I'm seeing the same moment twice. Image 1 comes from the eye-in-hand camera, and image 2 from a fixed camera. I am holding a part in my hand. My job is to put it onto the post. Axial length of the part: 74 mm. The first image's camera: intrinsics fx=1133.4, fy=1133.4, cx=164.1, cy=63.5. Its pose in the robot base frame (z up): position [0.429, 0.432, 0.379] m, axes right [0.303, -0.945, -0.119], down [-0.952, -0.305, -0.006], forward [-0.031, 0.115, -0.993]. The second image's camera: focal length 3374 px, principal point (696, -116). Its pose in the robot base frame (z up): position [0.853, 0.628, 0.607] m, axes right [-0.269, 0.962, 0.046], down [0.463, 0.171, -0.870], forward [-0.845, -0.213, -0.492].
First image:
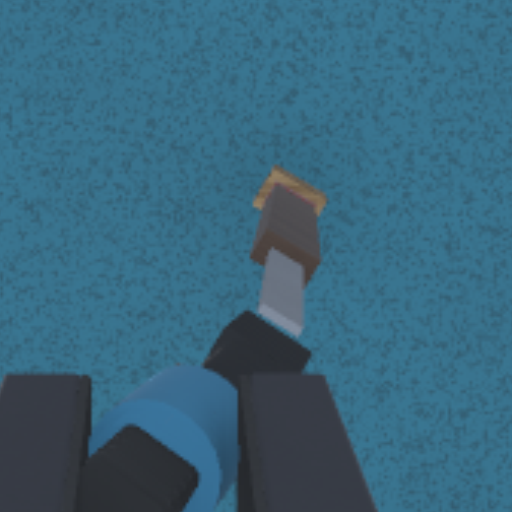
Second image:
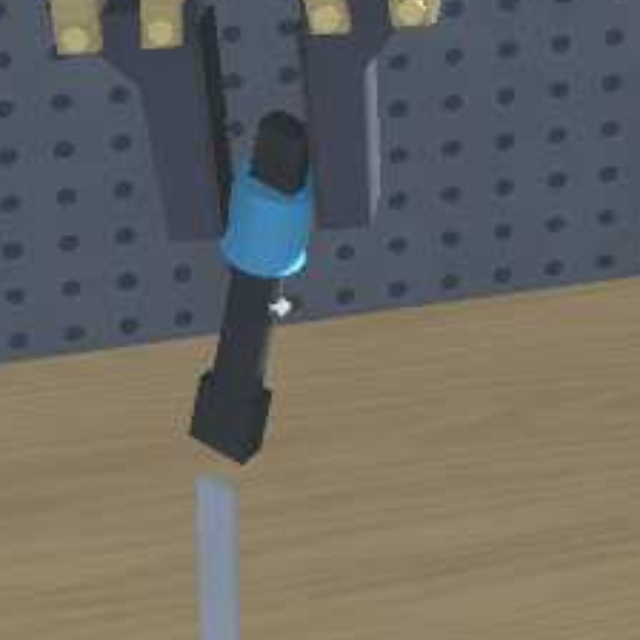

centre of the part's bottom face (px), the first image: (269, 347)
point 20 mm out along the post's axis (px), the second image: (213, 399)
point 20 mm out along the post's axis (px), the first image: (277, 349)
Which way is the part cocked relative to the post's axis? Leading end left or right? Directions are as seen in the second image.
left
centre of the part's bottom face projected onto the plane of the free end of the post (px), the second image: (225, 473)
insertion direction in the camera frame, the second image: [-0.05, 0.87, 0.49]
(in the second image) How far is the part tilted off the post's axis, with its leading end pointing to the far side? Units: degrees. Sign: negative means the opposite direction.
2
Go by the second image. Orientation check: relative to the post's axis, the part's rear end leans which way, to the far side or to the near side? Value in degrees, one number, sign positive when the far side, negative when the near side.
-2
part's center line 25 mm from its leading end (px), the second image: (245, 340)
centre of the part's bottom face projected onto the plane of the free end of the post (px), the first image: (270, 336)
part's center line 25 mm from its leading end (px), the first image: (233, 385)
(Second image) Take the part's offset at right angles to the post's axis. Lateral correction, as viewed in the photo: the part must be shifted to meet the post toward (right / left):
Left
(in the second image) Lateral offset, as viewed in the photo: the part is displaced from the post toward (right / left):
Right
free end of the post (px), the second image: (215, 483)
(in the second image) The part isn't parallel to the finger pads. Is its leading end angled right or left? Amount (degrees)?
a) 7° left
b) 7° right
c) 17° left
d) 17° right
c
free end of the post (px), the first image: (280, 320)
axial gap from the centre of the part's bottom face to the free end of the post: 7.5 mm
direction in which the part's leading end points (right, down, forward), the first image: [0.29, 0.03, 0.96]
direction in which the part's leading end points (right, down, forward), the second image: [-0.22, 0.84, 0.49]
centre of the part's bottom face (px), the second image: (224, 442)
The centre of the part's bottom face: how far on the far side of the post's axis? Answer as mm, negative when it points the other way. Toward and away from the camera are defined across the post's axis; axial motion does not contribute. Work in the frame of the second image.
2.6
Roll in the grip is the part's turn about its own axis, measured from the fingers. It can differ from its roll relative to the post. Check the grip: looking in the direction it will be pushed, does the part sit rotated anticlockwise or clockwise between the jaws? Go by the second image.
It sits rotated clockwise between the jaws.
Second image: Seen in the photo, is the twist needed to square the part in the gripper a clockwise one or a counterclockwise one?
It's a counterclockwise twist.
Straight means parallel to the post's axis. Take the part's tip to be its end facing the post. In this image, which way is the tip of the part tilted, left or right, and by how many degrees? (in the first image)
Right, 10 degrees
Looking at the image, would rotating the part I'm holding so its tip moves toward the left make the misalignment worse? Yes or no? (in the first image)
No
